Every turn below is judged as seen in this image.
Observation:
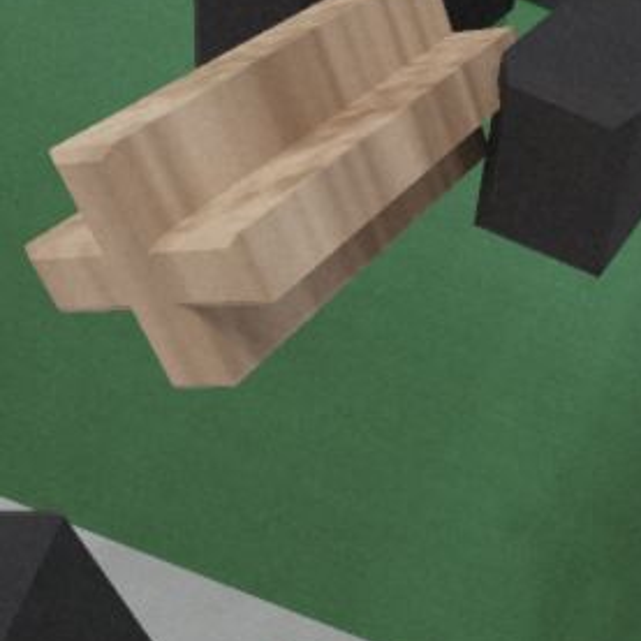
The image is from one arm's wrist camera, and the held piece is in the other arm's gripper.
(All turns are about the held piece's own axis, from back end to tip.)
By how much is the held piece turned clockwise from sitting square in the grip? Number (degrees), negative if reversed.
-29
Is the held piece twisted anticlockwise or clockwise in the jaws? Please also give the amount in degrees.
anticlockwise, 29 degrees
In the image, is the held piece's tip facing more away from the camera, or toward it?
toward
